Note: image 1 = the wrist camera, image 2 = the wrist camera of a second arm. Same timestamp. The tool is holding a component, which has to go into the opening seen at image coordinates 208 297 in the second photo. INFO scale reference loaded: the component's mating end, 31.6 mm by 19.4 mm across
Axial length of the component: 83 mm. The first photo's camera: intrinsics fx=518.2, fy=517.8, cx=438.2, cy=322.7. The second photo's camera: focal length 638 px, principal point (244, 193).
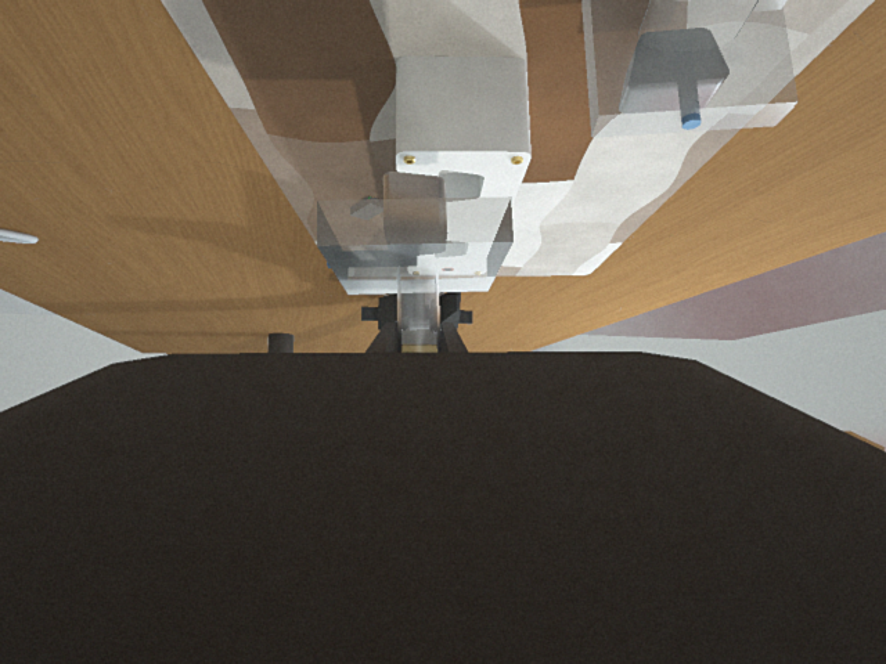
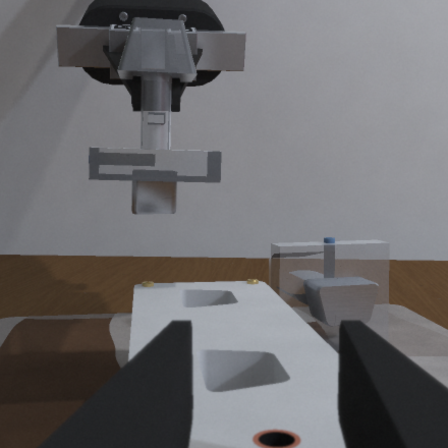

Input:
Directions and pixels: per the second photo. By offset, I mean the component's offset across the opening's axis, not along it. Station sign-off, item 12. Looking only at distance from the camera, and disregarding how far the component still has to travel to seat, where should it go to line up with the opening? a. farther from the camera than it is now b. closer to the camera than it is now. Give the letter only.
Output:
b
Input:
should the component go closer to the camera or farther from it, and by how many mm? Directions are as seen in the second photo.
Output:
closer to the camera, 54 mm
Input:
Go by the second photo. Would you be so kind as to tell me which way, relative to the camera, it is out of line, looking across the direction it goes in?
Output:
Away from the camera
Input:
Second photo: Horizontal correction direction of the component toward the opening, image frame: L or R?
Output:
R
